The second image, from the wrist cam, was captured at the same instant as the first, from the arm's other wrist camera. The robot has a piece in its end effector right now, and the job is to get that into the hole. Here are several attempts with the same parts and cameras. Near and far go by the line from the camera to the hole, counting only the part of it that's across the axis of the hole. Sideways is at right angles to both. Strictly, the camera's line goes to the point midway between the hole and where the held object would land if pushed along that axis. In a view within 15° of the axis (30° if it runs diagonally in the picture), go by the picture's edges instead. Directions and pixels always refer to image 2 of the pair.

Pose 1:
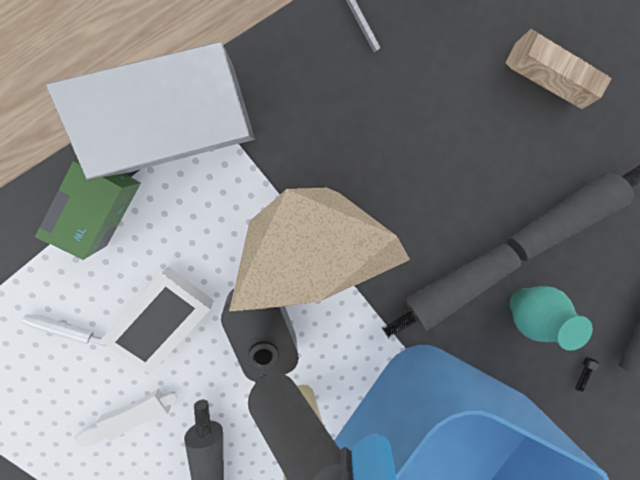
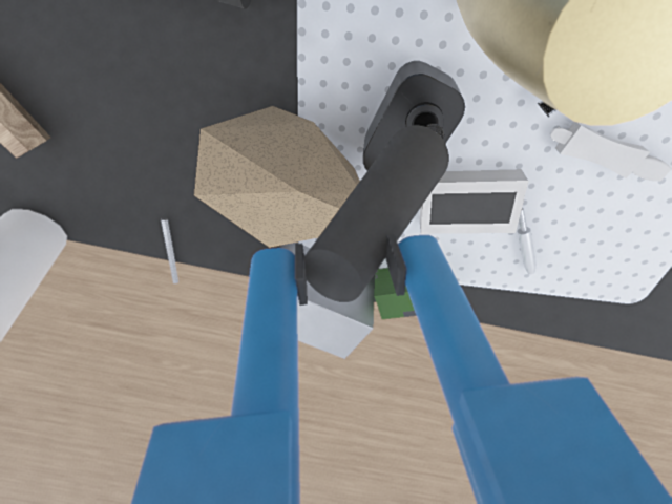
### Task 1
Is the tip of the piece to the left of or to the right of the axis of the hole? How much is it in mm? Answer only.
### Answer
right, 2.7 mm
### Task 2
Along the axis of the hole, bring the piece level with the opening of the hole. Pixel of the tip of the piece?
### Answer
[429, 118]

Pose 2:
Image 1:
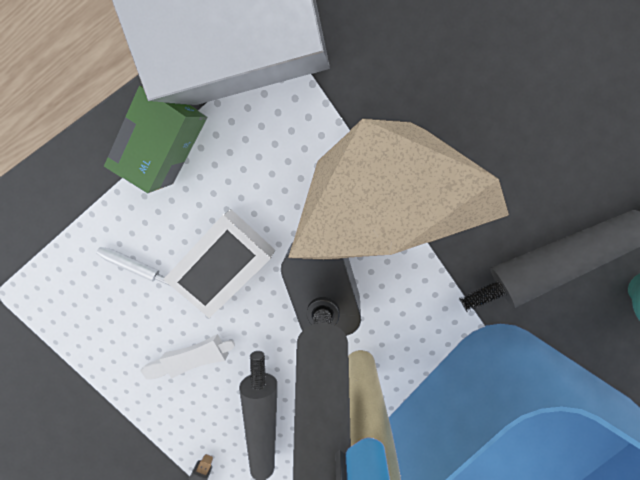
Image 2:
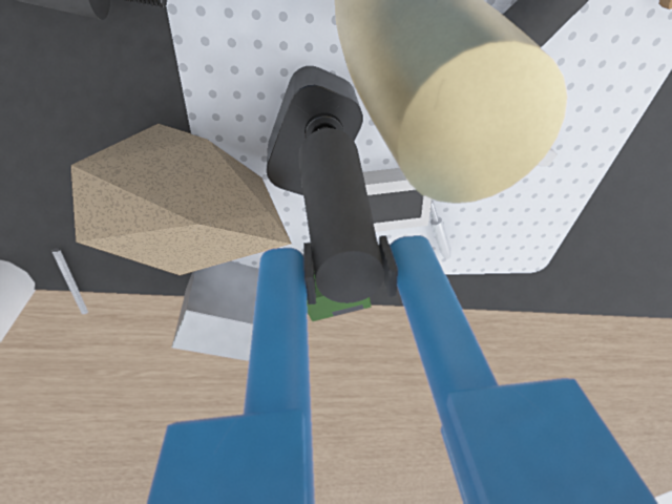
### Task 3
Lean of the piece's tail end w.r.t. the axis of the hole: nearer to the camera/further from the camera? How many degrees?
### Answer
nearer, 5°
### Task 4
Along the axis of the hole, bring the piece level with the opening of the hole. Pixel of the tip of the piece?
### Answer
[324, 135]

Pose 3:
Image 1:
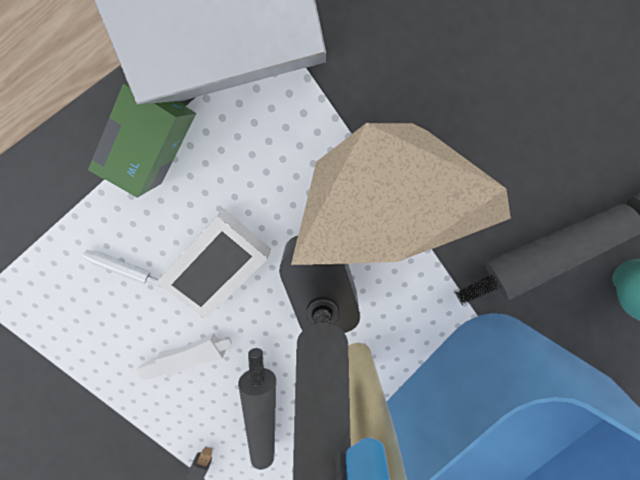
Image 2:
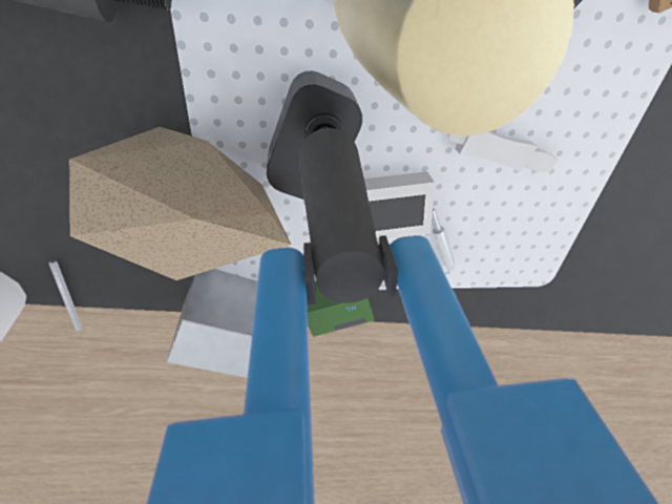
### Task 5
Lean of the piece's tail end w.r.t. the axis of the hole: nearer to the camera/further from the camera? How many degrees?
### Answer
0°
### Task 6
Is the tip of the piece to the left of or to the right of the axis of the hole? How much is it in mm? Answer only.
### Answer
0.0 mm
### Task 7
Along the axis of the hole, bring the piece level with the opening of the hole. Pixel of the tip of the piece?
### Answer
[324, 135]

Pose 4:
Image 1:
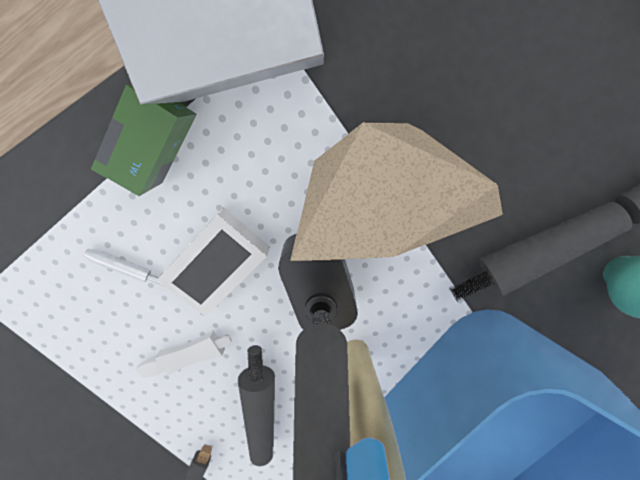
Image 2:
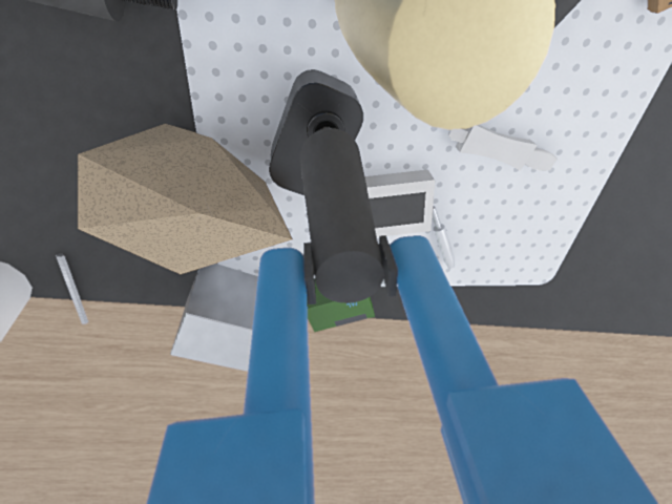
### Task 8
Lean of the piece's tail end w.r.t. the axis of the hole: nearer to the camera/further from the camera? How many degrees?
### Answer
0°
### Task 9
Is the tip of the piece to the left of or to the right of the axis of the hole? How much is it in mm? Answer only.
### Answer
left, 0.1 mm
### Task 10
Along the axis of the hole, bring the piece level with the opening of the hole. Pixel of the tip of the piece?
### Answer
[325, 132]
